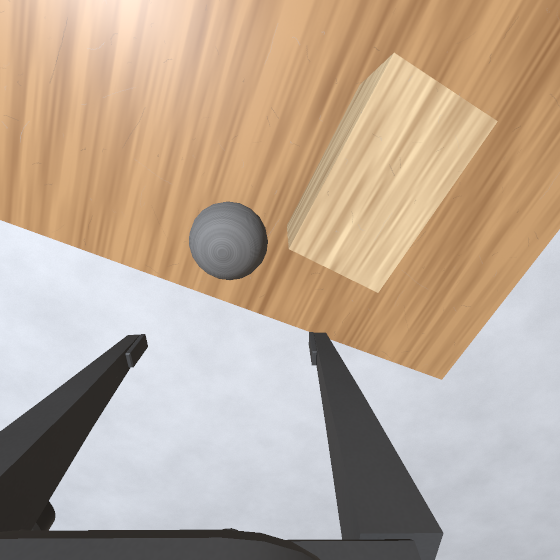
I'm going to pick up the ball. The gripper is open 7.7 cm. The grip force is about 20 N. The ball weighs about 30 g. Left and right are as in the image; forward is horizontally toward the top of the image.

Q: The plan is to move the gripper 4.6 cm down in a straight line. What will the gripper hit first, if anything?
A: Nothing
